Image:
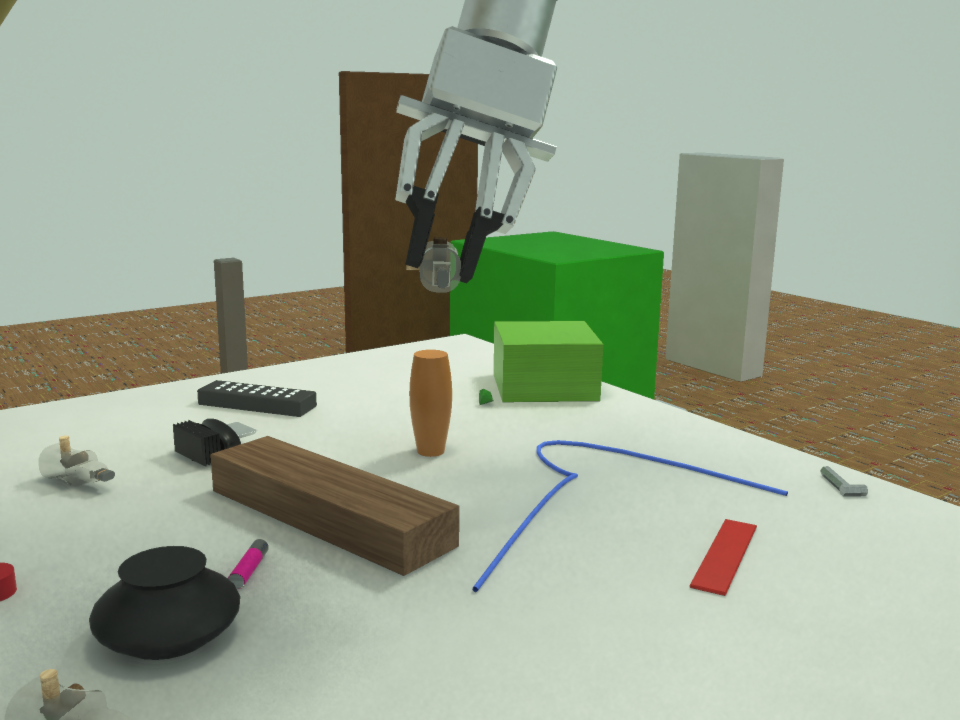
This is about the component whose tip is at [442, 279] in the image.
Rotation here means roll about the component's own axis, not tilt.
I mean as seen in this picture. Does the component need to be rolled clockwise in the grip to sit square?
yes
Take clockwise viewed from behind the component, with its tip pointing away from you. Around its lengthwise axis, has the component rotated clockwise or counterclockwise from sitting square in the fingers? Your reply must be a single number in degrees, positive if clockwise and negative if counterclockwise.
14.8
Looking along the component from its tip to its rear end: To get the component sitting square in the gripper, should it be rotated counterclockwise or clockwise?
clockwise
